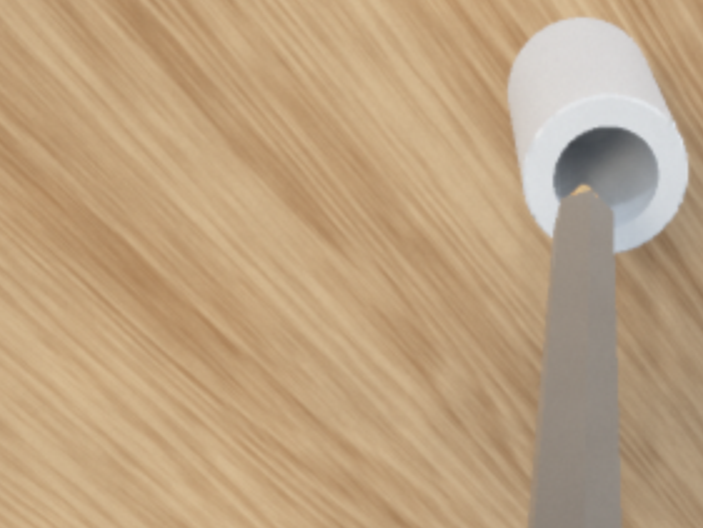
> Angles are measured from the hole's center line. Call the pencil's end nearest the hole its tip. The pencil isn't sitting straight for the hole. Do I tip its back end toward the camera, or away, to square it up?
Away

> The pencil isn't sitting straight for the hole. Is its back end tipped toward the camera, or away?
Toward

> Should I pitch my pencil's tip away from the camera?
No.

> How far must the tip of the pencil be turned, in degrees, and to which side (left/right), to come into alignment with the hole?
5 degrees, left

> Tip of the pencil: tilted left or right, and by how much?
Right by 5°

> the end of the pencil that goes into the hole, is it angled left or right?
right

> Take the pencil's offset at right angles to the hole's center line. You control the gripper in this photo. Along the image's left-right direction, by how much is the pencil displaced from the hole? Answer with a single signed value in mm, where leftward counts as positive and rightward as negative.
+3.1 mm

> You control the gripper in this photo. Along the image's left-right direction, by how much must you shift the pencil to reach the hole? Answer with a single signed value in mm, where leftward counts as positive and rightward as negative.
-3.1 mm

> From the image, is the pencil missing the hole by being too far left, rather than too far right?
Yes

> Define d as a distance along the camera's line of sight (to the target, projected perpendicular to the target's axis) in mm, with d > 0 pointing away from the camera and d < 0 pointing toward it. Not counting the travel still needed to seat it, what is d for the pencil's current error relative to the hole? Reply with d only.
-2.9
